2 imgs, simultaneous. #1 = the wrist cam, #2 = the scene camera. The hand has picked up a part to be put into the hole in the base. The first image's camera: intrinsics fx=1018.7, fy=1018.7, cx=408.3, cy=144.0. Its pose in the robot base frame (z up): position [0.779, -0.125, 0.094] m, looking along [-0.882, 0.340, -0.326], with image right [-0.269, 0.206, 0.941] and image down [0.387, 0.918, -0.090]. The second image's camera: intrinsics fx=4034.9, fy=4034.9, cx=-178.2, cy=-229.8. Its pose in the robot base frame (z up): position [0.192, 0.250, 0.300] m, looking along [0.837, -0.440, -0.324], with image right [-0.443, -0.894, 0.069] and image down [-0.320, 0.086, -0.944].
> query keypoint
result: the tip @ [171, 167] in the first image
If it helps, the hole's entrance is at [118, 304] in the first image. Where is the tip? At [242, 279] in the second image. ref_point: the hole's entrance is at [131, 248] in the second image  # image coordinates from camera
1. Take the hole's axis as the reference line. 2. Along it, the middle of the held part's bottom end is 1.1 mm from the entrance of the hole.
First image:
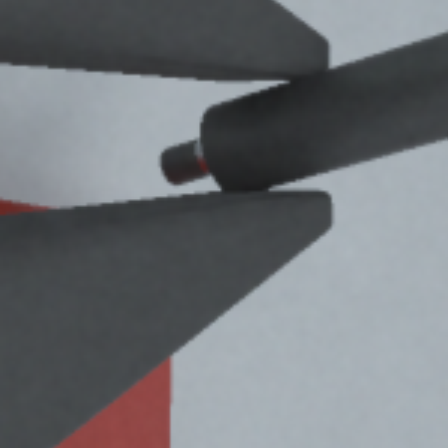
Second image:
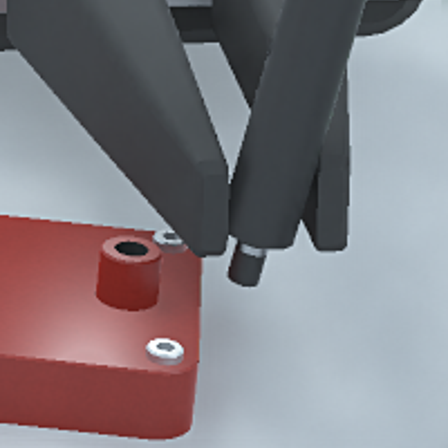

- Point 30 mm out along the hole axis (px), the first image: [351, 293]
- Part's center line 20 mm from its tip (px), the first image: [306, 127]
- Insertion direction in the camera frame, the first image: [-0.94, 0.09, 0.33]
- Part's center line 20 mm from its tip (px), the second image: [275, 166]
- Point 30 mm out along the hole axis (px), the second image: [149, 77]
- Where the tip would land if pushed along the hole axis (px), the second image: [241, 286]
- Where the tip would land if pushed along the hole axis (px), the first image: [164, 167]
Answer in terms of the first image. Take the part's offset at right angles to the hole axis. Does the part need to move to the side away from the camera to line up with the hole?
No
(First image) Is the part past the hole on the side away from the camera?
Yes
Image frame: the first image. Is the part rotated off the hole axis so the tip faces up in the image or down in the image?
Down
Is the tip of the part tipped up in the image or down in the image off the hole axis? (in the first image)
Down
